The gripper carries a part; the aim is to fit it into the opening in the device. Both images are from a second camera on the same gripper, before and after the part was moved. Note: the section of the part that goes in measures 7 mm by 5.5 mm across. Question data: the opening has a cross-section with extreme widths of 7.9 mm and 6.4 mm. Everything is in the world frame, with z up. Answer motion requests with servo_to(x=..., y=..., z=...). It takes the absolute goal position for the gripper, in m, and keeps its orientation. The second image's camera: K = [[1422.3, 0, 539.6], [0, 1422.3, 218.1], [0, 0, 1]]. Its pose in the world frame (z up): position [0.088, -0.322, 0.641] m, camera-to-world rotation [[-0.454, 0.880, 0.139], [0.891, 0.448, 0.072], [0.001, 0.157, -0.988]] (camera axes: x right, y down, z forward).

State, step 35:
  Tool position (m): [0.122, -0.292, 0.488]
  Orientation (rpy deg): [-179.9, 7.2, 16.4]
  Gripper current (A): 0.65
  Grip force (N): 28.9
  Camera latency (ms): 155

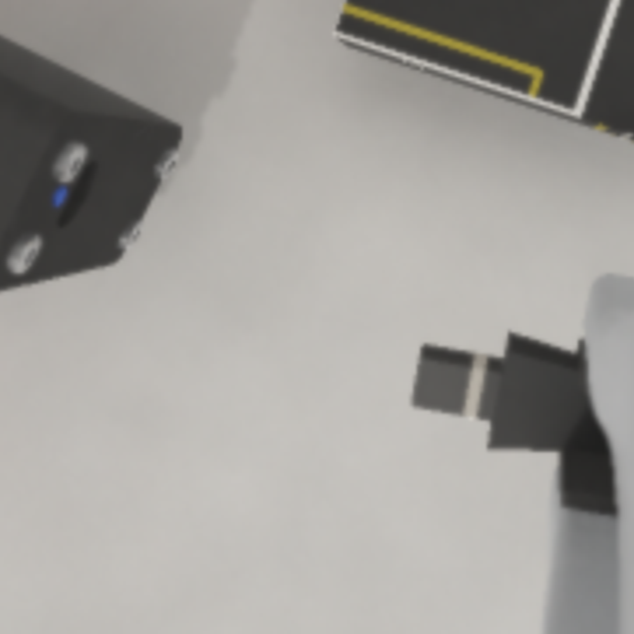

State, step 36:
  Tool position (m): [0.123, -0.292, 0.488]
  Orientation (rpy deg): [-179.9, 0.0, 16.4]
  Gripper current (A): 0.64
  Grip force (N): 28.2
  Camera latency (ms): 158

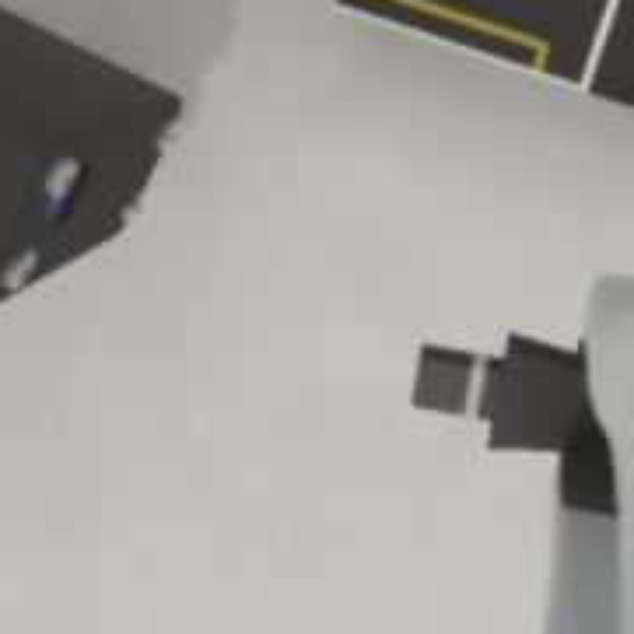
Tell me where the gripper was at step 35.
[0.122, -0.292, 0.488]
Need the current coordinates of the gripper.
[0.123, -0.292, 0.488]
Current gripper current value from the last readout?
0.64 A
